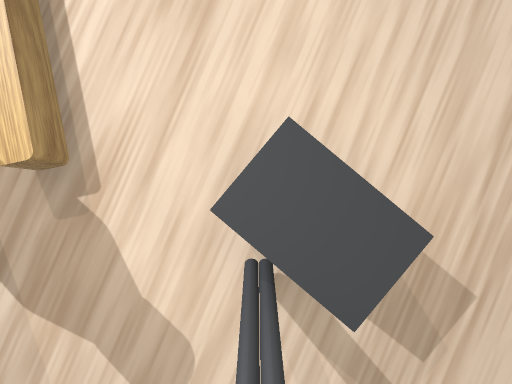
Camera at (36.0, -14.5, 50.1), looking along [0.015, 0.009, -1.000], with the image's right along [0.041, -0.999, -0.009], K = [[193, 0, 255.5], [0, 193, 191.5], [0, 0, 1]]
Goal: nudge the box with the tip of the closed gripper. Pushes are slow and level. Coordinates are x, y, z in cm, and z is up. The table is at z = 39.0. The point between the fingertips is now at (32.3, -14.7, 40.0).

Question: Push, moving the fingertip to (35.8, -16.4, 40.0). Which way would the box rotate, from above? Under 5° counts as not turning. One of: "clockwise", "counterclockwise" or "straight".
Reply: clockwise

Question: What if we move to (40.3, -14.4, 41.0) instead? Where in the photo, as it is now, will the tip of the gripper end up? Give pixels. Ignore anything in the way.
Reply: (260, 105)

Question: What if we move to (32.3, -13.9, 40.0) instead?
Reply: (244, 267)

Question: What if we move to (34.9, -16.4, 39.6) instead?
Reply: (292, 217)

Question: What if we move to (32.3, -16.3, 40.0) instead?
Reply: (289, 269)

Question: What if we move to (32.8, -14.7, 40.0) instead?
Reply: (258, 256)
